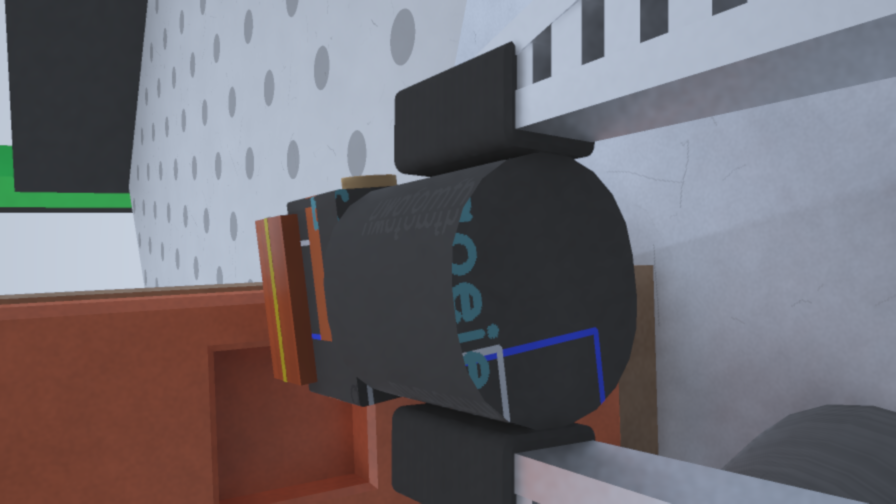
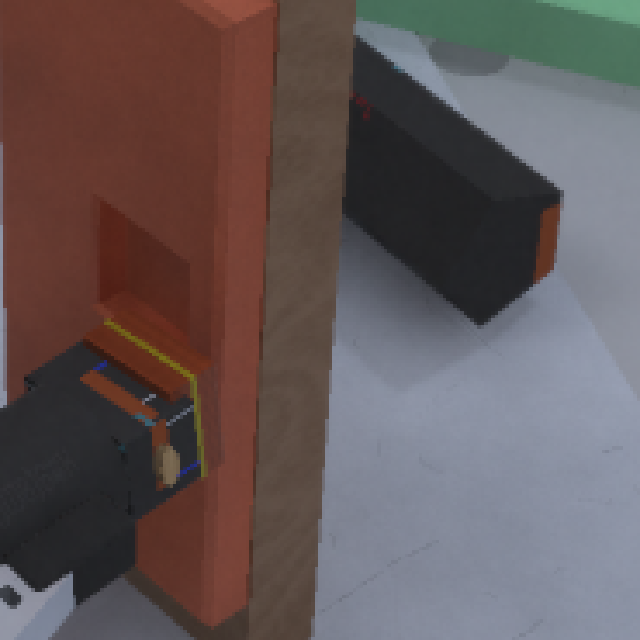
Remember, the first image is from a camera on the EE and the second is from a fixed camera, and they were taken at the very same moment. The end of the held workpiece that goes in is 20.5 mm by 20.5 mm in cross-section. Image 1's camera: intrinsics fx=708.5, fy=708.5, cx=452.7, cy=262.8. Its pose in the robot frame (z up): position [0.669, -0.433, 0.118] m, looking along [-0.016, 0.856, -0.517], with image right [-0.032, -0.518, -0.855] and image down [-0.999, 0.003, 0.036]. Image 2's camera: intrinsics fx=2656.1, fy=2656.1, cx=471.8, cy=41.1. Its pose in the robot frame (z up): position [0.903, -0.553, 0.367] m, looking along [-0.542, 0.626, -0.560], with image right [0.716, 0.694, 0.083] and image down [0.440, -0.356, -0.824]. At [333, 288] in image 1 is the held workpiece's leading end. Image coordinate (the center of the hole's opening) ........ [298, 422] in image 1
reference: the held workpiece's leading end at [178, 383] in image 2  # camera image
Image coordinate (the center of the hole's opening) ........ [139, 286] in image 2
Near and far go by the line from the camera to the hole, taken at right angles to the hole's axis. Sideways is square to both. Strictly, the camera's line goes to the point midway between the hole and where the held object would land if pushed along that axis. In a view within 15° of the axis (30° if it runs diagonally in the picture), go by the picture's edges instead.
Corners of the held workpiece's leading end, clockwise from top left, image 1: [256, 225], [385, 213], [401, 345], [274, 372]
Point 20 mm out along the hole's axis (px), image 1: [351, 452]
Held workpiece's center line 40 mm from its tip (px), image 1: [520, 289]
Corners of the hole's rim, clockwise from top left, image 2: [94, 198], [186, 266], [183, 374], [94, 305]
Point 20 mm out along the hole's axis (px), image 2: [42, 338]
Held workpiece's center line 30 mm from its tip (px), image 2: [31, 481]
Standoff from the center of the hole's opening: 8 mm
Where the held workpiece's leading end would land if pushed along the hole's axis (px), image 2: [218, 360]
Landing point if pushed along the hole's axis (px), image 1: [312, 287]
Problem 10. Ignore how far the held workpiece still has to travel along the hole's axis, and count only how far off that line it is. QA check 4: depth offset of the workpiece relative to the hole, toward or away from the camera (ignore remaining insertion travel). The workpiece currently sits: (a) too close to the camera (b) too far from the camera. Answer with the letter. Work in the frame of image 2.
a
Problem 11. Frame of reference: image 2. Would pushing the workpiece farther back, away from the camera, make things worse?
No
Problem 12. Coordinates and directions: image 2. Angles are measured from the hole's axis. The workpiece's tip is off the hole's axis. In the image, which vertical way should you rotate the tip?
Down
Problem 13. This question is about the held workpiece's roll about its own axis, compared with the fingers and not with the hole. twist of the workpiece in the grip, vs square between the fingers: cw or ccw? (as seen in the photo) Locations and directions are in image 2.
ccw
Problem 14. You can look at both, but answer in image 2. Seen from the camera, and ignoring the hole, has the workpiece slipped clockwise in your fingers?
No
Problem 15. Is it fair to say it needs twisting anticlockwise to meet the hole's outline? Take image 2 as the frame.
No
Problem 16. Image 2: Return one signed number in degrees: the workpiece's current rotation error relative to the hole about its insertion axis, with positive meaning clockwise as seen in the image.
-5
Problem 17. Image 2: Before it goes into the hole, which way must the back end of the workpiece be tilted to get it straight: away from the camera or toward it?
The back end must be tilted 2° toward the camera.
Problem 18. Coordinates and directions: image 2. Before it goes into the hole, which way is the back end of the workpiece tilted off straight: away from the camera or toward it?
The back end is tilted 2° away from the camera.
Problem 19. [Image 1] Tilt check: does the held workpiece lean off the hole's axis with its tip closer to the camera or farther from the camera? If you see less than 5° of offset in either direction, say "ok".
ok
